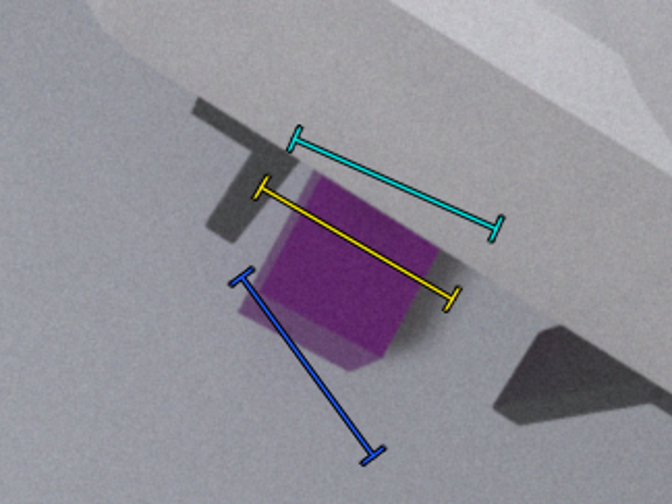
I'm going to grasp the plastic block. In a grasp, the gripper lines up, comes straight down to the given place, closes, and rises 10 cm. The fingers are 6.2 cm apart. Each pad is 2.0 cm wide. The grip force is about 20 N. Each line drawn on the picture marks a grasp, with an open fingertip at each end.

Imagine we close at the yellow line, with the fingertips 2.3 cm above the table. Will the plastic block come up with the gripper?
Yes.
